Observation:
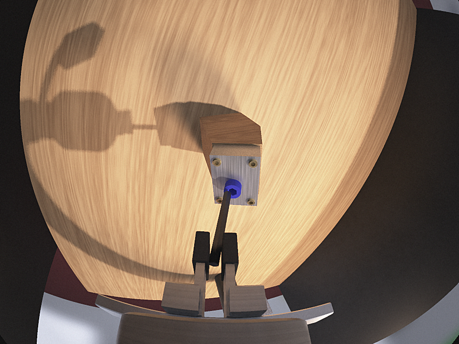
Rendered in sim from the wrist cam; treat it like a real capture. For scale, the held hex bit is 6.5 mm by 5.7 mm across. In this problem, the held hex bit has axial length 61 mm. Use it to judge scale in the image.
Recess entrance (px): (232, 192)
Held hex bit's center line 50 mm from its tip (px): (216, 248)
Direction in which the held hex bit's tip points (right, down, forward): [0.12, -0.53, 0.84]
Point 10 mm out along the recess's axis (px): (230, 200)
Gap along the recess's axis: 2.5 mm
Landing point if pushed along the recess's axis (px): (228, 191)

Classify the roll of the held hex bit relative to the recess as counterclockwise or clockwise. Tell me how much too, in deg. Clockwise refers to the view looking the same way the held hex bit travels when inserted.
Unclear from this view: probably between 29° clockwise and 9° counterclockwise. A closer look or another angle would help.
